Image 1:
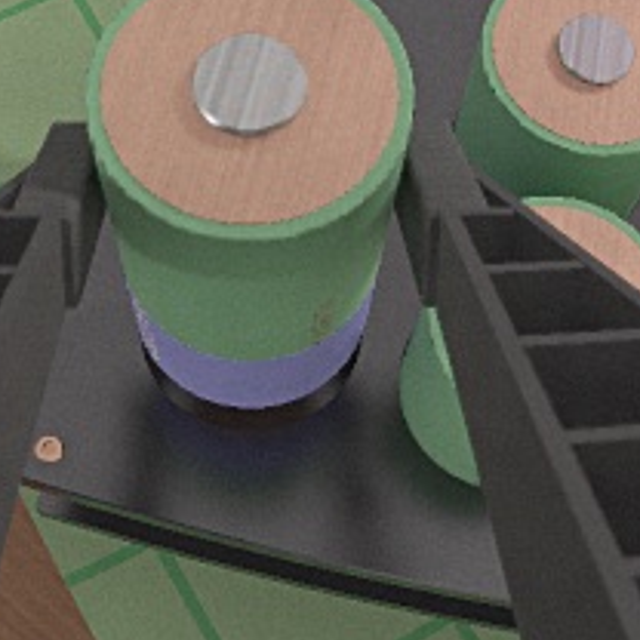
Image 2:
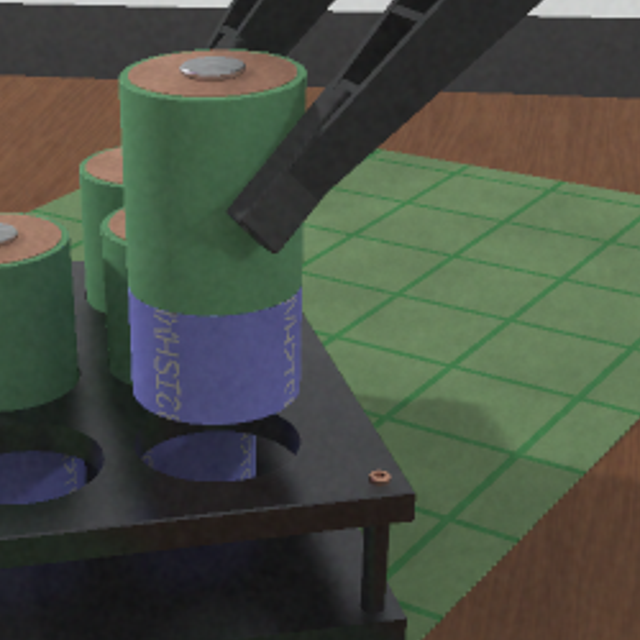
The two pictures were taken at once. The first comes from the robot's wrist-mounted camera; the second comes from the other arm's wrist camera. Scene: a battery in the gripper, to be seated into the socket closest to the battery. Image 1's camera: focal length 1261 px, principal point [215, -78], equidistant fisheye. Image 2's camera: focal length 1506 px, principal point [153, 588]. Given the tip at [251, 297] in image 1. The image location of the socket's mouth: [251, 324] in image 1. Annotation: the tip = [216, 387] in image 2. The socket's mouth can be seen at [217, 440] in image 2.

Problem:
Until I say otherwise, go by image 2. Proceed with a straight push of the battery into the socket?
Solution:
Yes. It's lined up and straight, so push it straight in.
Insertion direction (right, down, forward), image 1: [0.03, 0.60, 0.80]
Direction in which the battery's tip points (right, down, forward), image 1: [0.03, 0.60, 0.80]
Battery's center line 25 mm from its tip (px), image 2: [214, 267]
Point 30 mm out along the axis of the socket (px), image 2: [215, 301]
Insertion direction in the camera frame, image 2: [0.03, 0.83, 0.55]
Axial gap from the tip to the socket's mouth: 11.8 mm
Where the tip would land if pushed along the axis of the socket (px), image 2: [217, 440]
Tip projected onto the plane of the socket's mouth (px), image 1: [251, 323]
